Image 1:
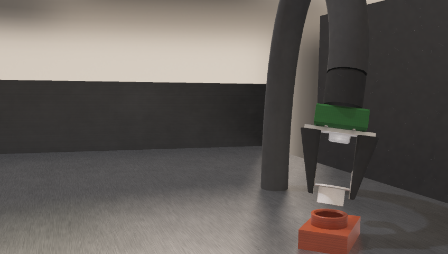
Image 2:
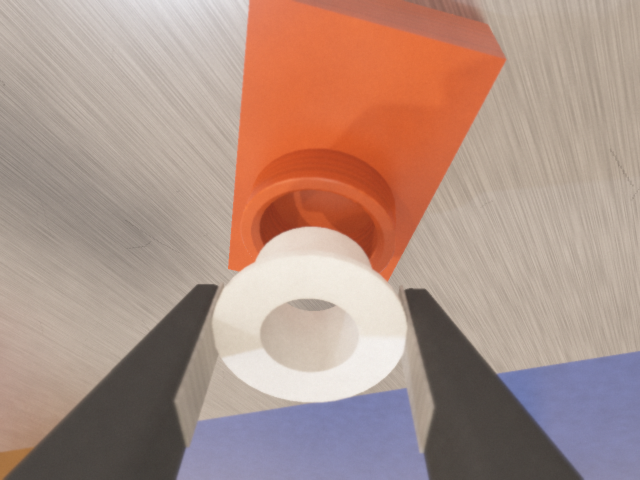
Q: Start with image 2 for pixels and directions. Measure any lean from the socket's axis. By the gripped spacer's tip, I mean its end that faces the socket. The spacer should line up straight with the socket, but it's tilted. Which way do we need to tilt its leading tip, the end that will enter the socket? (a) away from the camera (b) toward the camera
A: b

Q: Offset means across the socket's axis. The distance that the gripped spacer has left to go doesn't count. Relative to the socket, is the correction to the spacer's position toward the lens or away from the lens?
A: Toward the lens

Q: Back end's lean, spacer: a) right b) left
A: a

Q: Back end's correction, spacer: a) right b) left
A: b
